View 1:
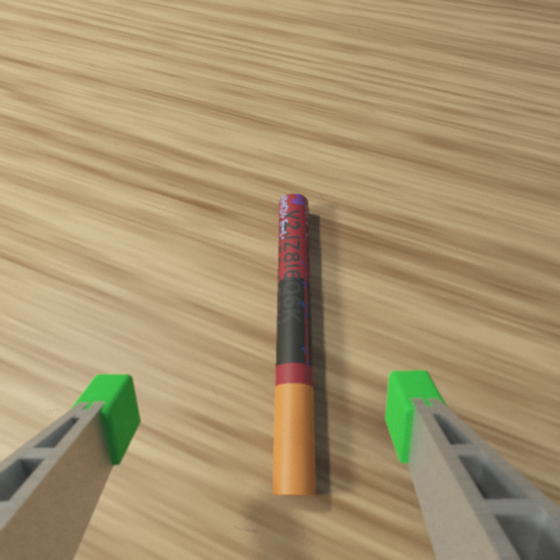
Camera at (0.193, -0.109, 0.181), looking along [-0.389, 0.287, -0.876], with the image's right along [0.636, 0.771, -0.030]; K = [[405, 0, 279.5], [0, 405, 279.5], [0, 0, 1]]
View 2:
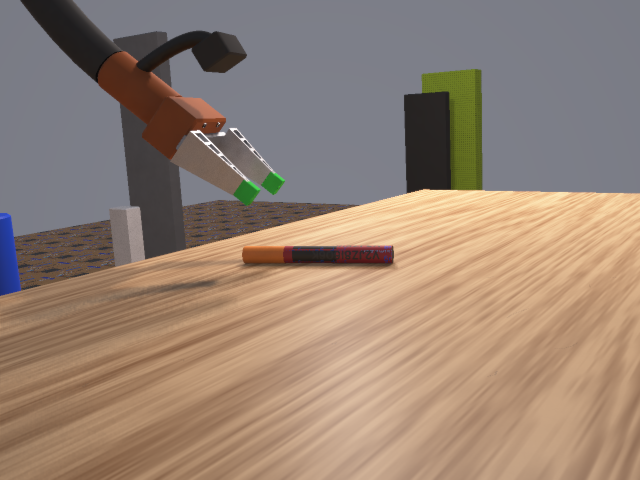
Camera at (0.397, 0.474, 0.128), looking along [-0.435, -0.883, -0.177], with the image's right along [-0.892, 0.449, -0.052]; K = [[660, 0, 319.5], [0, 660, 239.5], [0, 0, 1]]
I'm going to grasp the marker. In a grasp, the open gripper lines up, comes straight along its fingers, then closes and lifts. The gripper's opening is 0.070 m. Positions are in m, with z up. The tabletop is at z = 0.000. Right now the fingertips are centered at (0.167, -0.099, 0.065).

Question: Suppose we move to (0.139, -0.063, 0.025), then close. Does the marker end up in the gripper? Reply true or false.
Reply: false

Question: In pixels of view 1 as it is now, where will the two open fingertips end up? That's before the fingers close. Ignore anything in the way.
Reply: (211, 312) and (378, 309)

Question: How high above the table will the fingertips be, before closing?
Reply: 0.025 m

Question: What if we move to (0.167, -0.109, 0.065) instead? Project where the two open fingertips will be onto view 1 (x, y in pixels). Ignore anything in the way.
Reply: (106, 422) and (361, 420)

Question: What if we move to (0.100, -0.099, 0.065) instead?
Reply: (41, 248) and (242, 244)

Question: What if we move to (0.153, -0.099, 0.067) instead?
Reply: (112, 361) and (352, 358)

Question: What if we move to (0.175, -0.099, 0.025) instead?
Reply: (186, 442) and (381, 440)
